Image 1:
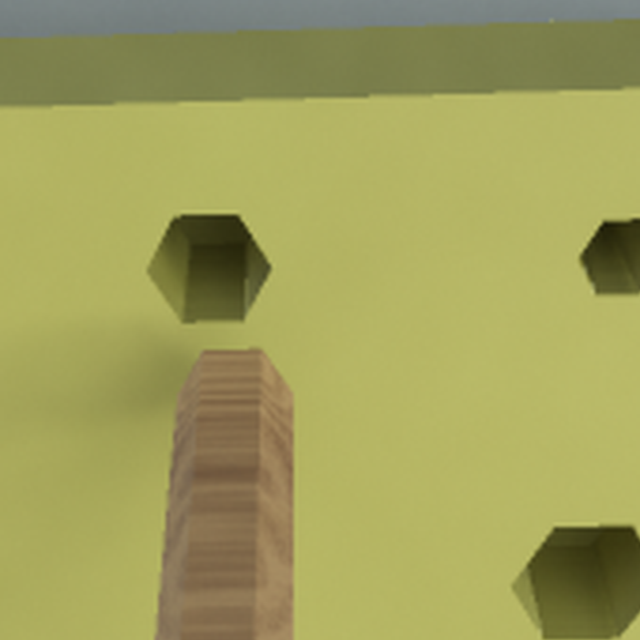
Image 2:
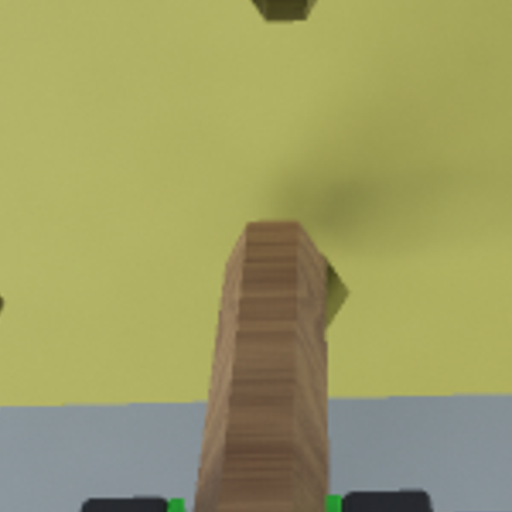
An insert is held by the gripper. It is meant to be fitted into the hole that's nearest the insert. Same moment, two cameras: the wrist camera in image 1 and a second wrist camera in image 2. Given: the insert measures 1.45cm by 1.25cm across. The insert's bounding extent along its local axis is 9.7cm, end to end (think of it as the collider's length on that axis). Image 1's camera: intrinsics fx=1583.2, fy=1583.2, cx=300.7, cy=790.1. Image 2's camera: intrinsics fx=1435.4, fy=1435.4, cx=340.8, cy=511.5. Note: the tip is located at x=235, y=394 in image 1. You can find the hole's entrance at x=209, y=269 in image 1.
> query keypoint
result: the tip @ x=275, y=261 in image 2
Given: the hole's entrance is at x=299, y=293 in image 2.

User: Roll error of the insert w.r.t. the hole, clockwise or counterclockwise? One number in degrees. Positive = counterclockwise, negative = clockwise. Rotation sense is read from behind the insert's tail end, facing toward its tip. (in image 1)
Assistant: 0

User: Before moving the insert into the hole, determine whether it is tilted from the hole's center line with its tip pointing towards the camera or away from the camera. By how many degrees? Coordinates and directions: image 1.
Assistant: Towards, 7°

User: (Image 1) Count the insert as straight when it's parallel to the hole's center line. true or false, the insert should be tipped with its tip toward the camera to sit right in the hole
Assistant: false

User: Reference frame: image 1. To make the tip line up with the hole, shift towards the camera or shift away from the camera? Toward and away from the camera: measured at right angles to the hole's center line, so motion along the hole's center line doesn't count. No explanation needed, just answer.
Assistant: Towards

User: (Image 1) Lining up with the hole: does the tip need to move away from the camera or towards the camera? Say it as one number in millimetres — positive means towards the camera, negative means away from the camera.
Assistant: +11.4

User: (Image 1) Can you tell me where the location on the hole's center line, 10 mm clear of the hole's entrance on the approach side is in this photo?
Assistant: x=206, y=302

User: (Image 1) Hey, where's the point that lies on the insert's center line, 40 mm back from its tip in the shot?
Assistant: x=225, y=603

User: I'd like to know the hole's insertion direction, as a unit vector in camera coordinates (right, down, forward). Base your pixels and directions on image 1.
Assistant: [-0.01, -0.64, 0.77]

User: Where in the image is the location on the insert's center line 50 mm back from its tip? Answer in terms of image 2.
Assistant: x=265, y=432

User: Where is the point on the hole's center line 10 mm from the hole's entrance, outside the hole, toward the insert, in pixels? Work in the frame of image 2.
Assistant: x=298, y=328

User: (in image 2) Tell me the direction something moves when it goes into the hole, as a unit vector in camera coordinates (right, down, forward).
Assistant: [-0.01, -0.64, 0.77]

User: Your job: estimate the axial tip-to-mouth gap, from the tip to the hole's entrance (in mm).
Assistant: 10.4 mm

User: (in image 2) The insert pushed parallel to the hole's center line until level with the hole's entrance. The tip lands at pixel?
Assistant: x=277, y=226

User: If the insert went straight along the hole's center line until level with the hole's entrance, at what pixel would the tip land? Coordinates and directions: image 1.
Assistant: x=237, y=358
